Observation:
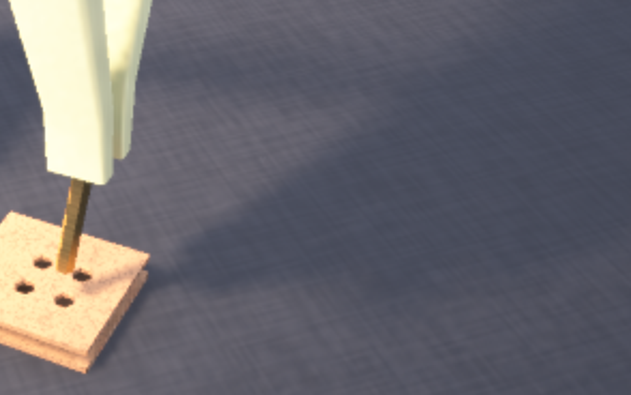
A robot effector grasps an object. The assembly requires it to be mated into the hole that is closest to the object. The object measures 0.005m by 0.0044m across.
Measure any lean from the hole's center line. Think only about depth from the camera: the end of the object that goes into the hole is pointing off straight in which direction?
Toward the camera
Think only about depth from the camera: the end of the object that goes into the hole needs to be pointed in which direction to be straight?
Away from the camera
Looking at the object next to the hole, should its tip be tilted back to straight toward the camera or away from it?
Its tip should be tilted back away from the camera.
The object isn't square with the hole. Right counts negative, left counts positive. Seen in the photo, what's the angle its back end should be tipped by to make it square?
9°
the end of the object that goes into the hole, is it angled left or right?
left
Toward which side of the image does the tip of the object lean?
Left
